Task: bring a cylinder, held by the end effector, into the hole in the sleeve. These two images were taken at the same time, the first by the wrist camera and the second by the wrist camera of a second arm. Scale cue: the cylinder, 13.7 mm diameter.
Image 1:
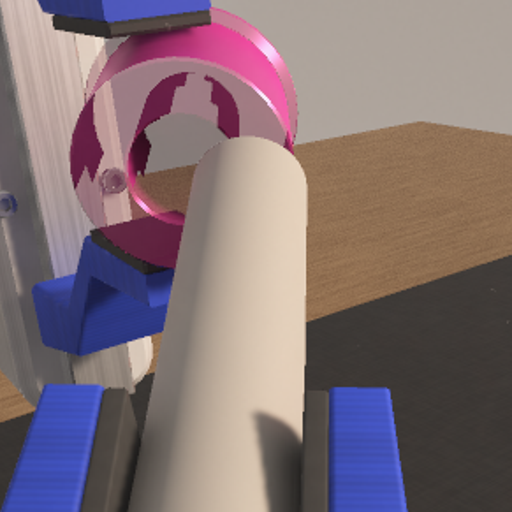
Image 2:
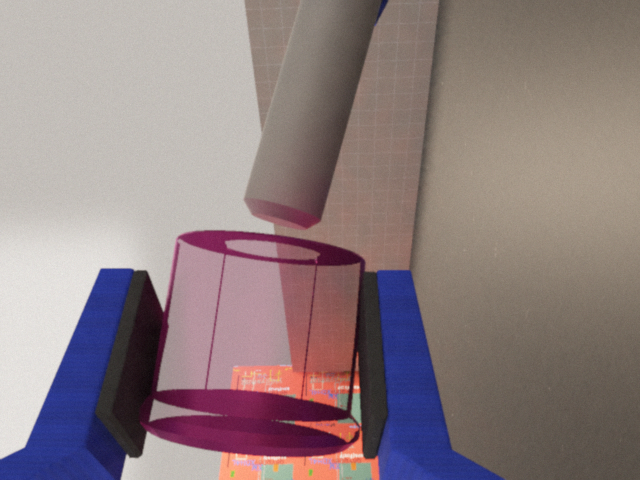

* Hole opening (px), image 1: (183, 170)
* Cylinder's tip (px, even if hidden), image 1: (250, 179)
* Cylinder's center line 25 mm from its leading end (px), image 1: (238, 303)
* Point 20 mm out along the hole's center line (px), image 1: (173, 234)
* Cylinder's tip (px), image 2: (278, 221)
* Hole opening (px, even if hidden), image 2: (272, 250)
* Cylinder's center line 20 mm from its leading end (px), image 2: (310, 110)
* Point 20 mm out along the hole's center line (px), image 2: (288, 125)
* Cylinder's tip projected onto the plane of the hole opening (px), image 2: (274, 258)
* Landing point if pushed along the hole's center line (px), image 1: (250, 162)
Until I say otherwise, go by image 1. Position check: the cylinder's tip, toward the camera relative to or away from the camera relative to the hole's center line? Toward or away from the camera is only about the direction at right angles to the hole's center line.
Toward
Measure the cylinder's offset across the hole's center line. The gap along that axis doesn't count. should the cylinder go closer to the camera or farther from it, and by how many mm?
farther from the camera, 1.9 mm
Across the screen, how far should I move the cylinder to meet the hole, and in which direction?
8.4 mm to the left
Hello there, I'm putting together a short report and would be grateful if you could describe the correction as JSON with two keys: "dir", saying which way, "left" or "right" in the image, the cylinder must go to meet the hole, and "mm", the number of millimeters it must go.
{"dir": "left", "mm": 8.4}
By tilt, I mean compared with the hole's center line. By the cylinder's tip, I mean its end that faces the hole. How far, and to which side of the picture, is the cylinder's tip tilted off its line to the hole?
3° to the right
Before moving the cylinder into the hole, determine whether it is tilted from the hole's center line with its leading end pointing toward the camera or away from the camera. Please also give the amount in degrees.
10 deg toward
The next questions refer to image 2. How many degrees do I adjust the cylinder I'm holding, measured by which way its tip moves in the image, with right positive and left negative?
8°
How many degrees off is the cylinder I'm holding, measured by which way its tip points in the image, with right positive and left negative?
-8°
